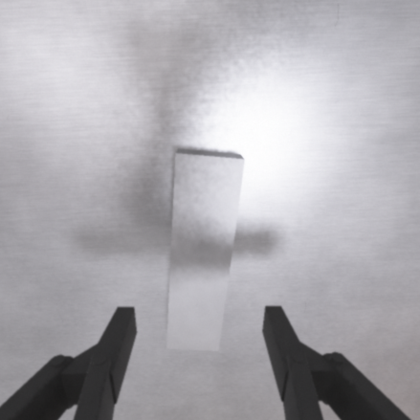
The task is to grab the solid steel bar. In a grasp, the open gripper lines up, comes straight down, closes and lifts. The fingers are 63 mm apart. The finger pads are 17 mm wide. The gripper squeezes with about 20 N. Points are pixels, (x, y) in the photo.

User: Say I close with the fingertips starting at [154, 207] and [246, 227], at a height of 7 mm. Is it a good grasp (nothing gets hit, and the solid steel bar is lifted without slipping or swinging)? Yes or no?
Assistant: No
